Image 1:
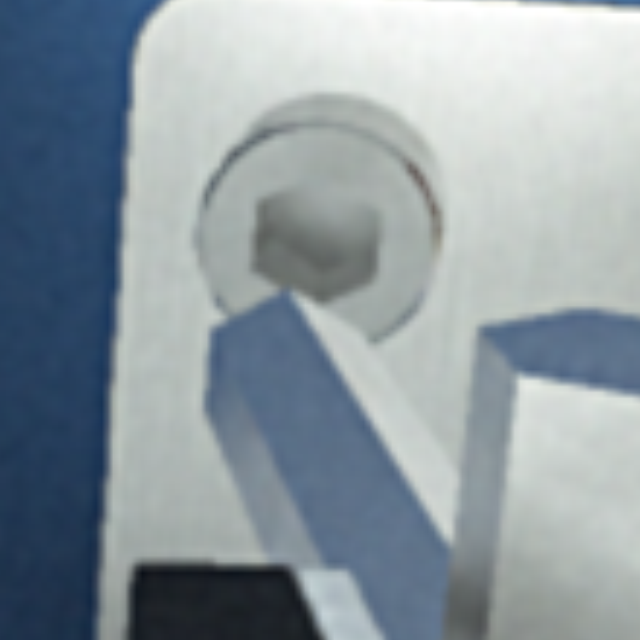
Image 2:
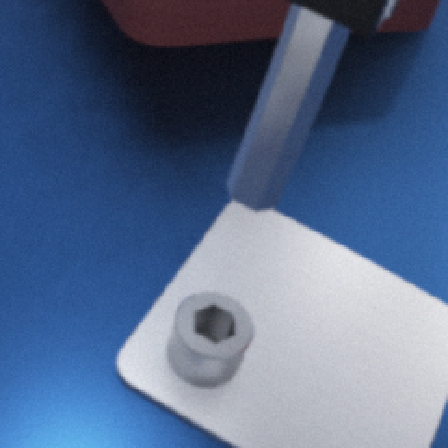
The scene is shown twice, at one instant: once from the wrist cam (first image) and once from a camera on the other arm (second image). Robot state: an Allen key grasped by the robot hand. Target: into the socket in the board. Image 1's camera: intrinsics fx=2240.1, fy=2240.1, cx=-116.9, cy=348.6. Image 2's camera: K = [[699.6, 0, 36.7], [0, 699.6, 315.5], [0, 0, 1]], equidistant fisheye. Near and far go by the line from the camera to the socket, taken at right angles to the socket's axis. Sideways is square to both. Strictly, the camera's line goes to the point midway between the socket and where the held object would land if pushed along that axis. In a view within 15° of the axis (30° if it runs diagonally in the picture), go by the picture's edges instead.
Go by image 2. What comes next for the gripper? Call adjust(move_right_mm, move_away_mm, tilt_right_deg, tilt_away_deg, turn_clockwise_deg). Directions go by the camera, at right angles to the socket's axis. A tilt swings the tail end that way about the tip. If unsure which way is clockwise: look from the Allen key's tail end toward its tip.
adjust(1.0, -1.1, -5, -15, 0)
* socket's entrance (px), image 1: (316, 241)
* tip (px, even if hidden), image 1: (279, 367)
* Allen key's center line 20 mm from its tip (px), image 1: (359, 514)
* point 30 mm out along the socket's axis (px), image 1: (269, 364)
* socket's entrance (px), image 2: (214, 323)
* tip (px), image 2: (249, 198)
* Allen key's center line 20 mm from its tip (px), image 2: (293, 90)
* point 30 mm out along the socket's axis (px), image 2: (248, 223)
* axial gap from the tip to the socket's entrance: 34.5 mm
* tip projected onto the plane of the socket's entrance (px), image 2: (211, 317)
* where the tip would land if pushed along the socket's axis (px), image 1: (331, 225)
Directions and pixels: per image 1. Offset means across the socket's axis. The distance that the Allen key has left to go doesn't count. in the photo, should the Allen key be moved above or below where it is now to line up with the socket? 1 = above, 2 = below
2
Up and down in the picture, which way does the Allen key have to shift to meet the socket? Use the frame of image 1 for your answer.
Down
